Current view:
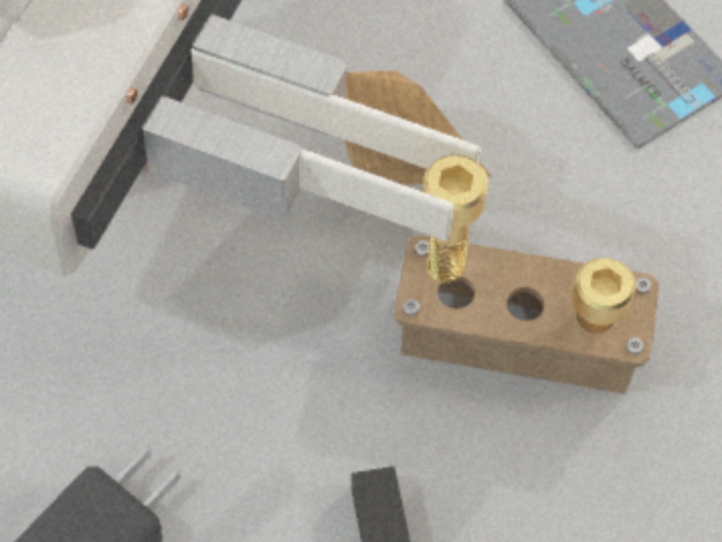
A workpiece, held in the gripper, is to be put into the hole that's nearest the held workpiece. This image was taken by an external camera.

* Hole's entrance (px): (456, 292)

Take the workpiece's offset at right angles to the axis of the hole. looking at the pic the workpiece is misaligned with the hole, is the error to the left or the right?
to the left

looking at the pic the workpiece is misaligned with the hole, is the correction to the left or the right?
to the right
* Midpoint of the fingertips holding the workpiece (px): (464, 194)
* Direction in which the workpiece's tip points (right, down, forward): [0.02, 0.44, 0.90]
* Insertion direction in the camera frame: [0.02, 0.44, 0.90]
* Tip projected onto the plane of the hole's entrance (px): (441, 293)
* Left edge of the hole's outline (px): (437, 289)
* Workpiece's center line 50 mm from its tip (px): (455, 185)

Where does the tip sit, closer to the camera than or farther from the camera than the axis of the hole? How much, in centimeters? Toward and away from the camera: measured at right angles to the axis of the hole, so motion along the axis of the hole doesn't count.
Closer, 0.13 cm

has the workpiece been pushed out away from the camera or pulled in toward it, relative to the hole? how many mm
pulled in toward the camera, 1.3 mm
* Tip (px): (445, 266)
